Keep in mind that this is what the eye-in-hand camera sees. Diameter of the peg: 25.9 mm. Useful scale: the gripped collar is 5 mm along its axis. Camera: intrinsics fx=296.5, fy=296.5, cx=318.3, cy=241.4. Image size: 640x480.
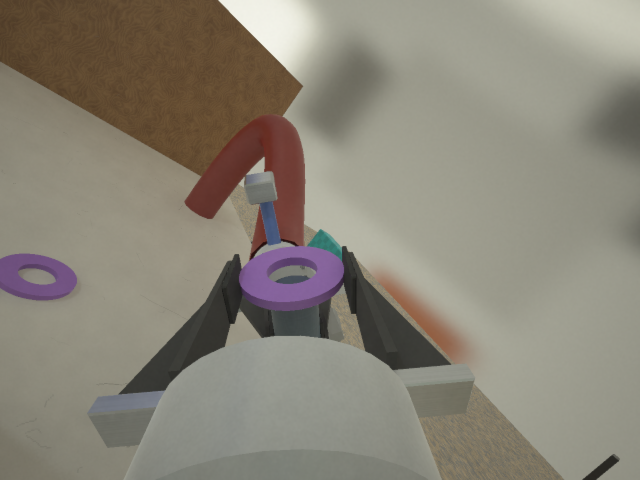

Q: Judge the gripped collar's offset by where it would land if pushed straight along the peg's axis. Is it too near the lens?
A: No
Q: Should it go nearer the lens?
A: Yes
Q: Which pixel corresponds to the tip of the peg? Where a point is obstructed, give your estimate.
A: (293, 288)
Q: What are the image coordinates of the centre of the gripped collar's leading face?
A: (292, 278)
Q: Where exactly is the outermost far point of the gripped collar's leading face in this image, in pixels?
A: (290, 254)
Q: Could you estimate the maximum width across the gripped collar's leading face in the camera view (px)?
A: 104 px
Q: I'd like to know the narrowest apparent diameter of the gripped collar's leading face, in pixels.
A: 56 px
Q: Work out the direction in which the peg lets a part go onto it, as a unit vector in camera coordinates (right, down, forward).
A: [0.05, 0.90, 0.44]
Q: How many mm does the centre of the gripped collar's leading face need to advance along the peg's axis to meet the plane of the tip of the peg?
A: 5.3 mm
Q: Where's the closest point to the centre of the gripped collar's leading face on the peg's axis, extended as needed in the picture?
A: (292, 280)
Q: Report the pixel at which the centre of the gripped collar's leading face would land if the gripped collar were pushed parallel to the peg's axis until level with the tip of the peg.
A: (293, 286)
